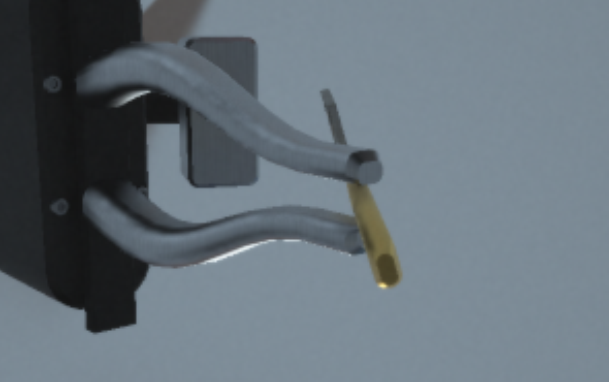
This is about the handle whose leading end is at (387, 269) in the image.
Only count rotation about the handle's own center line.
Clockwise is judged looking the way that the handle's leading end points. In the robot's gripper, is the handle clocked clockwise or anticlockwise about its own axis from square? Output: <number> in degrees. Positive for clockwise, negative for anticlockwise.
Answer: 16
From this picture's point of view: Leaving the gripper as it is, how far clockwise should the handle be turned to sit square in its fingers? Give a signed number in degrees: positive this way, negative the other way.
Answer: 16
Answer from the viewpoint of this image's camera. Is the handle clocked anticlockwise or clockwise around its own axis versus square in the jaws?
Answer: Anticlockwise
